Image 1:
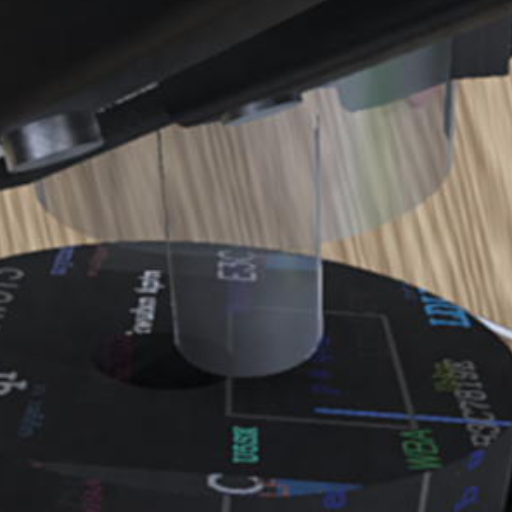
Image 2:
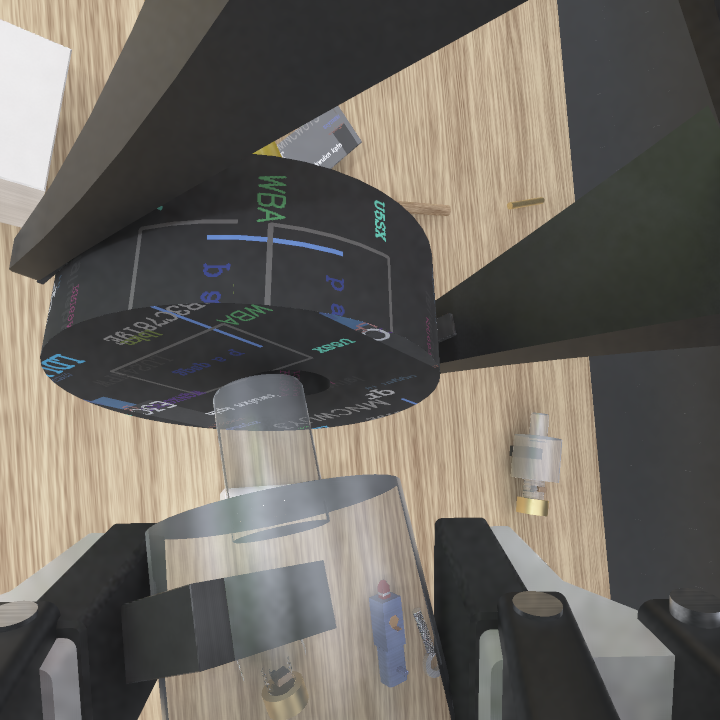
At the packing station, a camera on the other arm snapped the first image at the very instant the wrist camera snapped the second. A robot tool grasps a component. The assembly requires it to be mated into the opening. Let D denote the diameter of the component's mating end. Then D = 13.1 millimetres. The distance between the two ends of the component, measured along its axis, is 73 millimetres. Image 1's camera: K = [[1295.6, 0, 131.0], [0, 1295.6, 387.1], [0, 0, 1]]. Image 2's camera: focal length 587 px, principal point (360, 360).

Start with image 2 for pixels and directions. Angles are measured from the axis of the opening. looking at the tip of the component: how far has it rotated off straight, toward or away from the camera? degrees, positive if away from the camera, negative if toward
+2°
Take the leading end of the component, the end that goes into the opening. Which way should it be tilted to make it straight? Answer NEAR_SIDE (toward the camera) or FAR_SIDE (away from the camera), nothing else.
NEAR_SIDE
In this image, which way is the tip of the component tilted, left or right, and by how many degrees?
Left, 12 degrees
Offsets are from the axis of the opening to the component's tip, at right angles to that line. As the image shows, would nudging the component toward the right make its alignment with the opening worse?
No
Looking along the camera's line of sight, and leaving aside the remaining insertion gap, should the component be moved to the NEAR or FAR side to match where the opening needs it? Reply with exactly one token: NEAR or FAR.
FAR
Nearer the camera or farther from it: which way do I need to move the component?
Farther from it.
